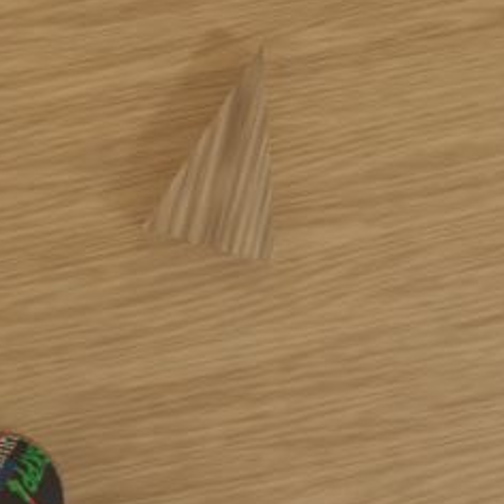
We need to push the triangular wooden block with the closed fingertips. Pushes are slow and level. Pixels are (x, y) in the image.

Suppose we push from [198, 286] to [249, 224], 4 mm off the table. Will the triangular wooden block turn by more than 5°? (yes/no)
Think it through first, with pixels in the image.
In the image, it goes mostly up.
The center of mass is at [225, 178].
The push's line passes right of the center of mass.
Pushing up, right of the center of mass, turns it counterclockwise.
Answer: yes
